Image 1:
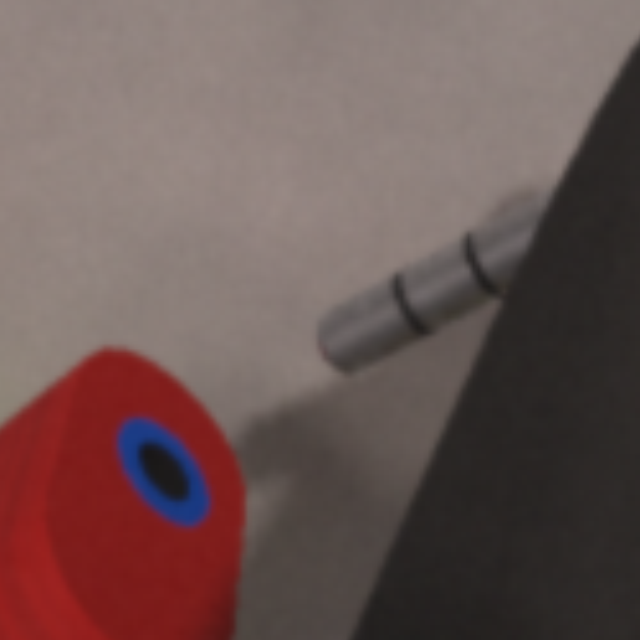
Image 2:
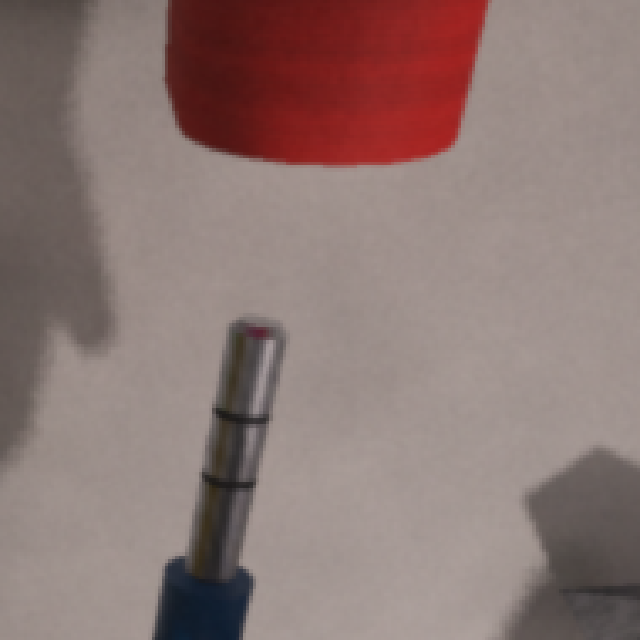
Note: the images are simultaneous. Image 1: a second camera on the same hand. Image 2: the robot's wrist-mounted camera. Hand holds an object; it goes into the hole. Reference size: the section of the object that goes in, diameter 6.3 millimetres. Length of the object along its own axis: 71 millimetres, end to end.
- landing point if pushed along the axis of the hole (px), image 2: [288, 93]
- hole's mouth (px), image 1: [164, 471]
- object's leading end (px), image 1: [330, 347]
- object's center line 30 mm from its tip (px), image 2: [209, 575]
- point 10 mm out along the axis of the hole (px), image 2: [270, 207]
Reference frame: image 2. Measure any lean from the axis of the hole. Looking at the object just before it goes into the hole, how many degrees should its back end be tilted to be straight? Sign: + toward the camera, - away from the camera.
-9°
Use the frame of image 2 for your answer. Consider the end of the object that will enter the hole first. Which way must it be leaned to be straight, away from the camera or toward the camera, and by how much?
Toward the camera, 9°
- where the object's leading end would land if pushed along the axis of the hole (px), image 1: [161, 479]
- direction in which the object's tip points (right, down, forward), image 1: [-0.86, 0.47, 0.22]
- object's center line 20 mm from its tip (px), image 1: [515, 248]
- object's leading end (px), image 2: [260, 321]
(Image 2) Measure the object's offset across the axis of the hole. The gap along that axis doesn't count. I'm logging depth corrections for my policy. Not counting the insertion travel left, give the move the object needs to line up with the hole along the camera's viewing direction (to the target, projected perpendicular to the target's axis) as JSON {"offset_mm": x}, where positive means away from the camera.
{"offset_mm": 1.2}
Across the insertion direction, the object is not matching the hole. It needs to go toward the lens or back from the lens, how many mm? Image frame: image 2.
Back from the lens, 1.2 mm.
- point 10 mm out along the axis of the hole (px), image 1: [244, 409]
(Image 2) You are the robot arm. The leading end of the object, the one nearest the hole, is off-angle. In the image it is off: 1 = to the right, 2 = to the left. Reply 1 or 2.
1
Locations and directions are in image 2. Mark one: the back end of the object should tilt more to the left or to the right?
right
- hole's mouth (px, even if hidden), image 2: [284, 90]
